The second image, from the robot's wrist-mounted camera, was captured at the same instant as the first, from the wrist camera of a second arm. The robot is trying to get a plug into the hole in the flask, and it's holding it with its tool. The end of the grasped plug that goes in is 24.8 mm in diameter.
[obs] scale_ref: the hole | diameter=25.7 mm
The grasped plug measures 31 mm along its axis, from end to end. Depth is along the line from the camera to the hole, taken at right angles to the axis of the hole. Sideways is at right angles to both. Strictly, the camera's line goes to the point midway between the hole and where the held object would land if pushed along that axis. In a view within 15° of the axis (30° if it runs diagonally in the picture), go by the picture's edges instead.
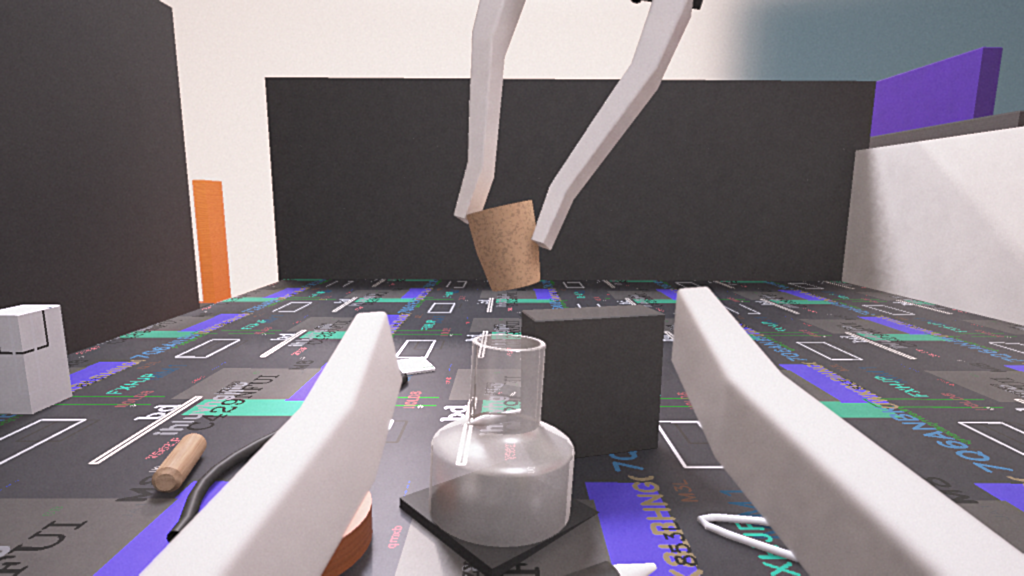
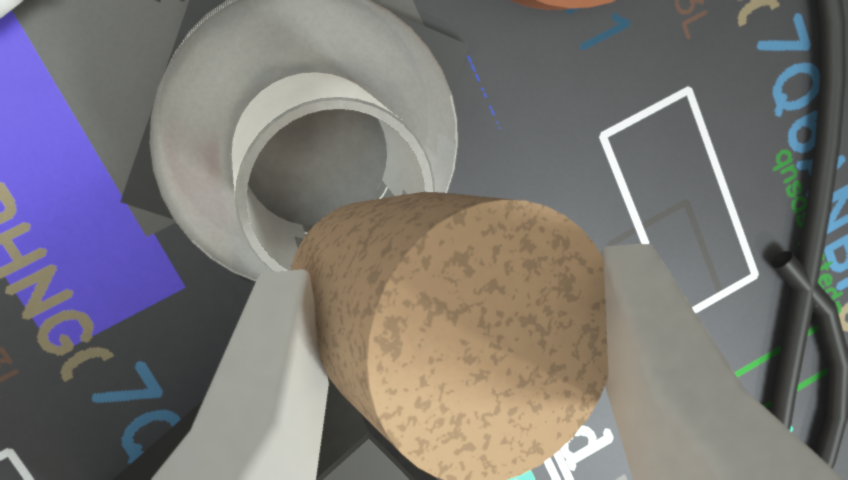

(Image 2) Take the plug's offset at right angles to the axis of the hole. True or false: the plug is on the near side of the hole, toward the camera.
False
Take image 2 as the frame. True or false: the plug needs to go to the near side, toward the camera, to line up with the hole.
True
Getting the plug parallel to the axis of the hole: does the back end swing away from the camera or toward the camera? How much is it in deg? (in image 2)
away, 1 degree
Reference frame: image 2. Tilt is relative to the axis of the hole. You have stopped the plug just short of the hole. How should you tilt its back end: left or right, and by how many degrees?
Left, 16°
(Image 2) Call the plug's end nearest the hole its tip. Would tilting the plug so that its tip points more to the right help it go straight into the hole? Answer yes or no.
yes
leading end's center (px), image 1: (516,285)
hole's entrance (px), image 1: (509,341)
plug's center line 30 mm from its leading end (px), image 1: (499,211)
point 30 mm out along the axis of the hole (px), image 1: (513,266)
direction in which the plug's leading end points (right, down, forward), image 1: [0.21, 0.97, 0.12]
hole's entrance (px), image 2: (337,198)
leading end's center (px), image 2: (366,281)
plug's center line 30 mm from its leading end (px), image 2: (493,340)
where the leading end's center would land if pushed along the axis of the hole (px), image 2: (342,231)
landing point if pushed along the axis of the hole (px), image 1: (512,339)
